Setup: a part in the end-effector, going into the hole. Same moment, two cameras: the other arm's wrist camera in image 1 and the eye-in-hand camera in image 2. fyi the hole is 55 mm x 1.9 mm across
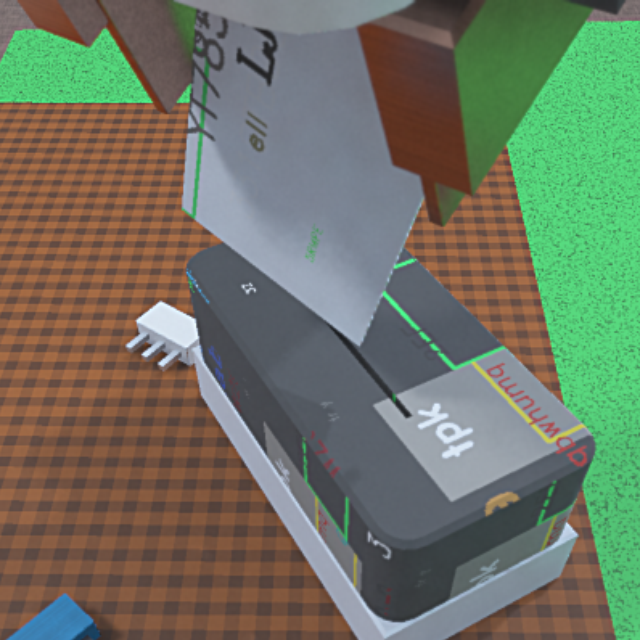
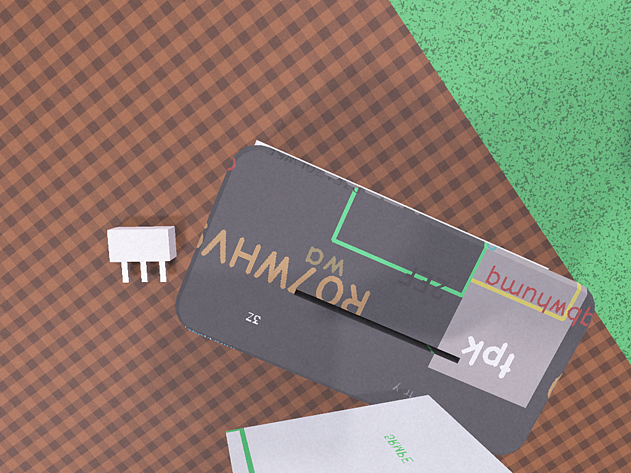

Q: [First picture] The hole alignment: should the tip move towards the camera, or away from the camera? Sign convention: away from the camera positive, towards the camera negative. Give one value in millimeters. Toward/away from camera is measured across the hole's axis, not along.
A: +2
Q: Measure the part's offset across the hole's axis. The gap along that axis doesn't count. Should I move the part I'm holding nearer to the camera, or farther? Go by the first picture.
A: I should move it farther.
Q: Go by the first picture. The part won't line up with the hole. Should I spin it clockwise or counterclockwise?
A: Spin it 24° clockwise.
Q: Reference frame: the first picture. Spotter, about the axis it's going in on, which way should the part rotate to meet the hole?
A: Clockwise
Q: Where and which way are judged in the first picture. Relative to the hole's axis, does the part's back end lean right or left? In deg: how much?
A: right, 13°
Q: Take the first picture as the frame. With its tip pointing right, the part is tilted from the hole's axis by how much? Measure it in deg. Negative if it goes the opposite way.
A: -13
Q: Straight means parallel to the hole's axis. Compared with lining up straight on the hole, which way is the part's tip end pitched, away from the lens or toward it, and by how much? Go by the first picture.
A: Away from the lens, 11°
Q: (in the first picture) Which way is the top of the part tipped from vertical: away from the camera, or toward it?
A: toward
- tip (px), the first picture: x=270, y=276
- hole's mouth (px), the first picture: x=352, y=349
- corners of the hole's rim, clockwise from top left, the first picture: x=300, y=292, x=306, y=290, x=411, y=414, x=405, y=417
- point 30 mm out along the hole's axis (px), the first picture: x=354, y=253
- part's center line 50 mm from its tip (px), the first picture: x=312, y=90
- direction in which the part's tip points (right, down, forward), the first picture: [-0.22, 0.42, 0.88]
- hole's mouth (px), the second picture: x=377, y=326
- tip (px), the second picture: x=333, y=413
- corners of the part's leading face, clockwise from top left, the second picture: x=231, y=429, x=423, y=395, x=423, y=398, x=232, y=433
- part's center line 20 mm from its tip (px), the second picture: x=364, y=462
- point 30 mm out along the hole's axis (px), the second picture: x=394, y=370
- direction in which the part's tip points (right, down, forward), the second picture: [-0.29, -0.15, 0.95]
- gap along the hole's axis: 25 mm
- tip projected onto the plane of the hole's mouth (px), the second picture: x=330, y=369
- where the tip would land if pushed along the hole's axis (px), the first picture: x=277, y=355
